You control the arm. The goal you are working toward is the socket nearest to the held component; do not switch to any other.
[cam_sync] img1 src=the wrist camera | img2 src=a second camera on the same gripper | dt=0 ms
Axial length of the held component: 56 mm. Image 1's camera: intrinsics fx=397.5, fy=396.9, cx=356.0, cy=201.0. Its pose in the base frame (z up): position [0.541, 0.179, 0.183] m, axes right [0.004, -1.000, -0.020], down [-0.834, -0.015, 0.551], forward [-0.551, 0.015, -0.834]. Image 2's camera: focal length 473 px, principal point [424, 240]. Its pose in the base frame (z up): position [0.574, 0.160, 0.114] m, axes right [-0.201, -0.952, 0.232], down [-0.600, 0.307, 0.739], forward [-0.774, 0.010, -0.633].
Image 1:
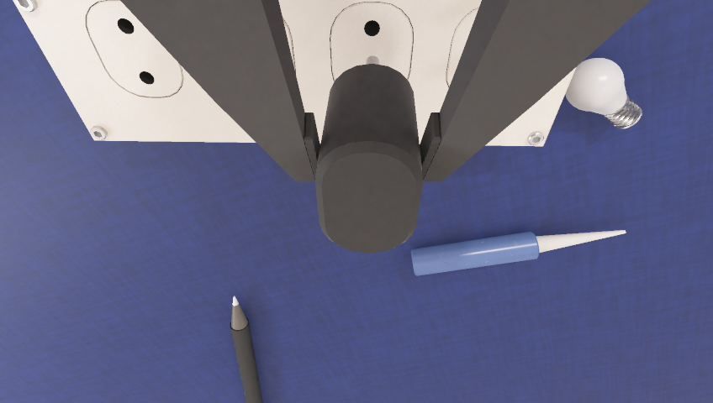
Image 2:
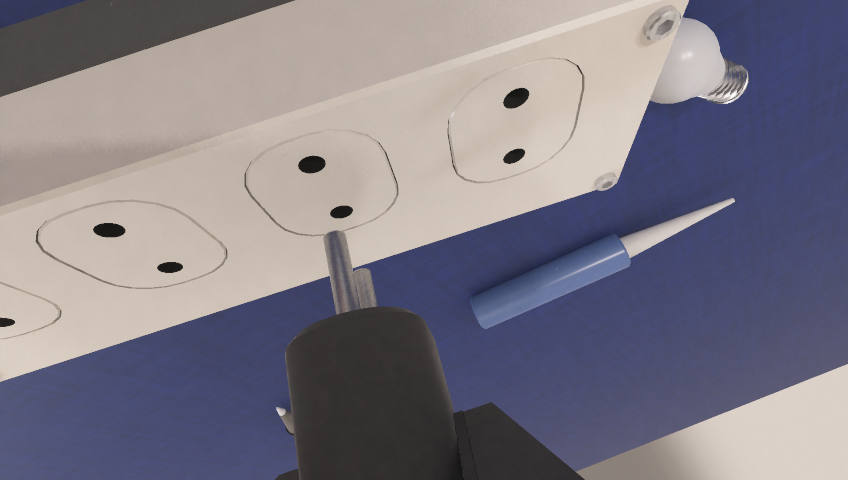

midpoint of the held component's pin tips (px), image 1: [371, 88]
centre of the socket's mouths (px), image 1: [371, 55]
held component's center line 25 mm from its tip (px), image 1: [370, 131]
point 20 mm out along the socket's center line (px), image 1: [371, 84]
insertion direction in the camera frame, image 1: [0.02, -0.71, 0.70]
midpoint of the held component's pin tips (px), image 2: [348, 254]
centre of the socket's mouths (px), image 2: [328, 190]
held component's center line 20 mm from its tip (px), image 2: [366, 346]
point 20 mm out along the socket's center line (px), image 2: [346, 273]
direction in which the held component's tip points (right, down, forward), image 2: [-0.25, -0.86, 0.46]
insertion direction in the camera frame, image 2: [-0.27, -0.85, 0.46]
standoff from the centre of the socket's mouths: 13.6 mm
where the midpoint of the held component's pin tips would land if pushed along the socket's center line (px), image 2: [336, 202]
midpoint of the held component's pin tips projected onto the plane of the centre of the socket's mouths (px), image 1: [371, 69]

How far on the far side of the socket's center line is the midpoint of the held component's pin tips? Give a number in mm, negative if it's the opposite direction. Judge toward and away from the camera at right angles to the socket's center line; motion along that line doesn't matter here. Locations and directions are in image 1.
5.1

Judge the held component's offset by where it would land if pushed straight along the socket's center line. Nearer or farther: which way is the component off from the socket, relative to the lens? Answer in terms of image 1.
Farther

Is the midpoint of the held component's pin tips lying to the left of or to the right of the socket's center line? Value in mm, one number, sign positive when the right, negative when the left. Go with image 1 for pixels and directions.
0.1
